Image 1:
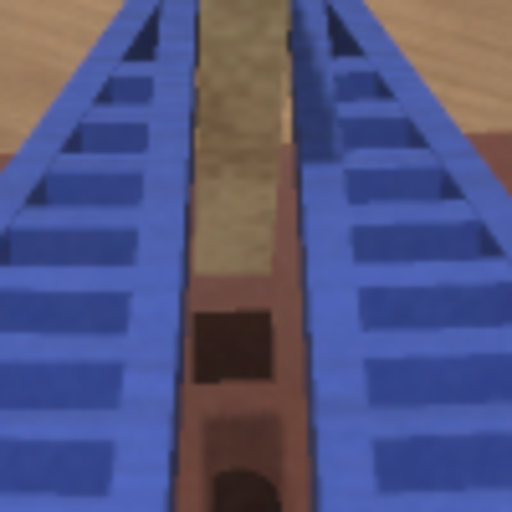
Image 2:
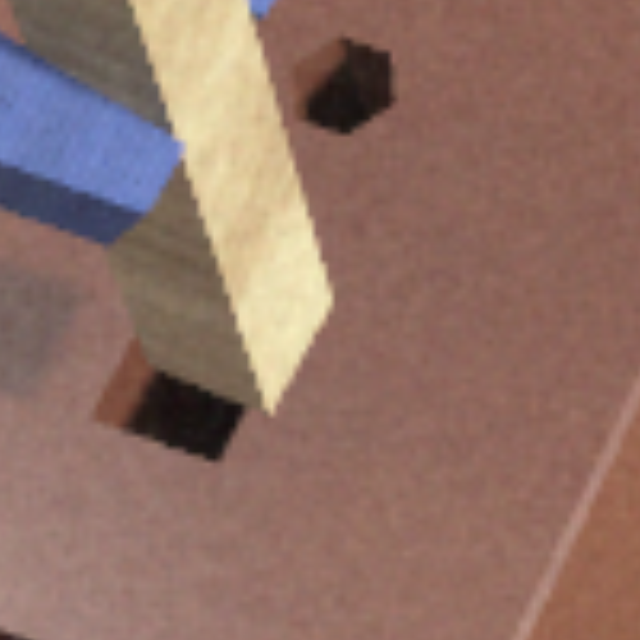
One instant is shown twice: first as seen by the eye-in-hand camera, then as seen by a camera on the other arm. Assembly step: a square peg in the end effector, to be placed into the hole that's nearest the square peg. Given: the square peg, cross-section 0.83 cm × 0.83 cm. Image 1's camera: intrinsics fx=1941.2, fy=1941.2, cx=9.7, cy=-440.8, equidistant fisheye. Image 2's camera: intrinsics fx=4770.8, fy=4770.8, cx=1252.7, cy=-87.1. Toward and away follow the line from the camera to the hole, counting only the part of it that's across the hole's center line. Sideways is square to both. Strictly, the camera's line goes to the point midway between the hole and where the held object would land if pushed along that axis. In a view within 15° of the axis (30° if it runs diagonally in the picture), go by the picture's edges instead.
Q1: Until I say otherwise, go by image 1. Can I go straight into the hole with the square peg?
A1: Not yet. Swing the square peg's back end 5° nearer to the camera, pivoting on its tip. Turn it 2° anticlockwise, as seen from its back end. Move the square peg 6.7 mm nearer to the camera. Then push it straight in.
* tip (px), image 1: (233, 243)
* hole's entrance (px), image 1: (232, 346)
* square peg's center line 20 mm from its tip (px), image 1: (238, 132)
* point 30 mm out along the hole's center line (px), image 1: (231, 213)
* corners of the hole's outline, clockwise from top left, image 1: (191, 312), (271, 309), (275, 380), (192, 383)
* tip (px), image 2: (241, 332)
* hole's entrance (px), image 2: (186, 379)
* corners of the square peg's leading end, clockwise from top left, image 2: (213, 251), (332, 301), (269, 416), (148, 364)
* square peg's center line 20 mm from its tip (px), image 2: (197, 202)
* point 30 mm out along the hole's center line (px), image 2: (82, 160)
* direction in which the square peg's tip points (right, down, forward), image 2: [-0.06, 0.45, 0.89]
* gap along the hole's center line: 12.2 mm
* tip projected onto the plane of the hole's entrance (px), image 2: (278, 416)
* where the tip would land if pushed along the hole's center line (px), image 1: (233, 295)
